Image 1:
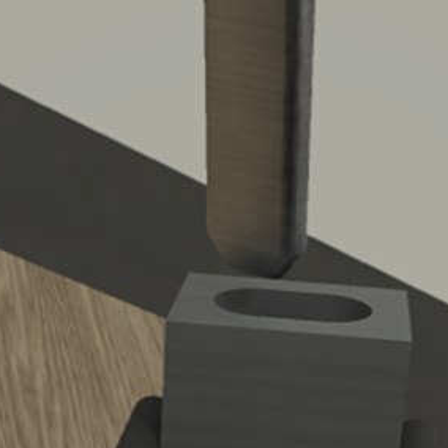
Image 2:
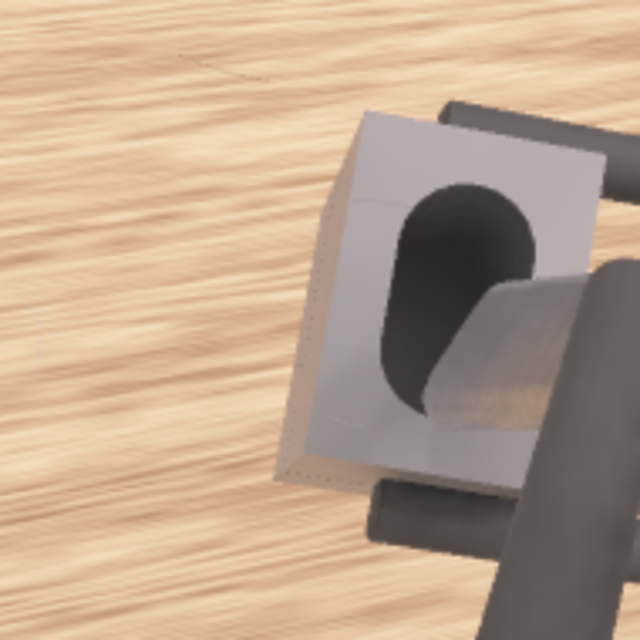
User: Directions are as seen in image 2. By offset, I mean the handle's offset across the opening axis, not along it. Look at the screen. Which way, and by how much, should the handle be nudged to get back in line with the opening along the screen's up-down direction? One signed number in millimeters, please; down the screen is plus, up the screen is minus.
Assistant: -4.7 mm
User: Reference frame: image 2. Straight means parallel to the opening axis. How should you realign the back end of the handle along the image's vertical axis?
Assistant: Tilt it up
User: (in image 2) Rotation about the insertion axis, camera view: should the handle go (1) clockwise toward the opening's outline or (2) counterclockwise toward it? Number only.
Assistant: 2
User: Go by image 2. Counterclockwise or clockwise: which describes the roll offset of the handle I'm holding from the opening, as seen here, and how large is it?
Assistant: Clockwise, 24°.
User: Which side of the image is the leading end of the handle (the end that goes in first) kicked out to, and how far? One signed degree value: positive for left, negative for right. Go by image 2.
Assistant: 12°
